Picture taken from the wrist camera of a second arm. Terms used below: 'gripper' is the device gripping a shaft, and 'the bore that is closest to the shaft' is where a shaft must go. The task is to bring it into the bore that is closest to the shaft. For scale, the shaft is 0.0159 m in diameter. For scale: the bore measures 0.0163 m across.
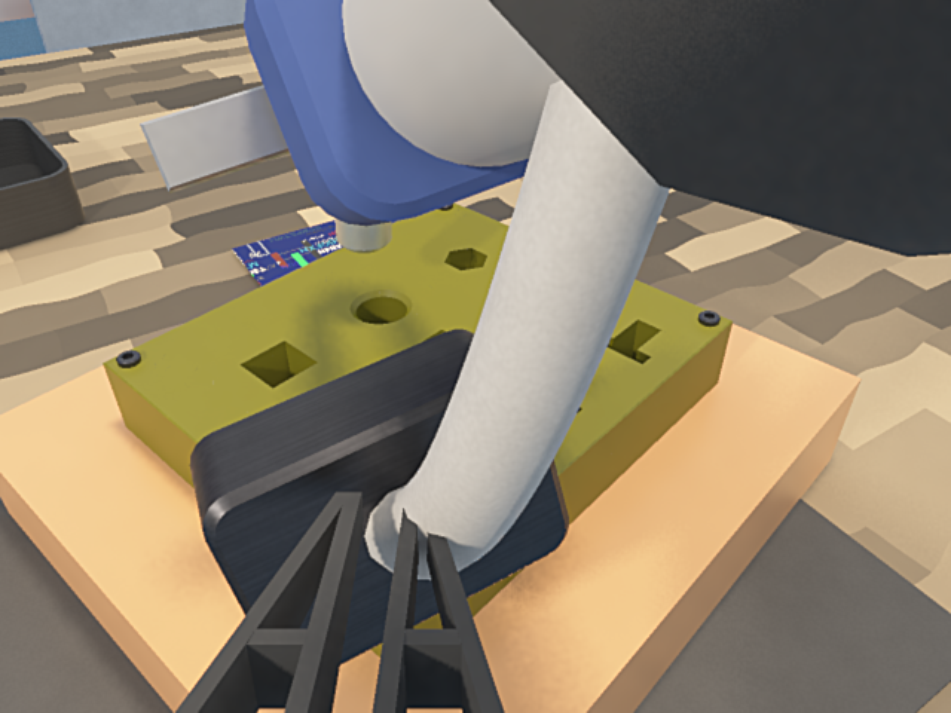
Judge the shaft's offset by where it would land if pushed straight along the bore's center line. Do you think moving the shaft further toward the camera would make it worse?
Yes

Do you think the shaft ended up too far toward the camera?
Yes

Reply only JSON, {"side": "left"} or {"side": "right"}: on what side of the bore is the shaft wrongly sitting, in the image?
{"side": "left"}
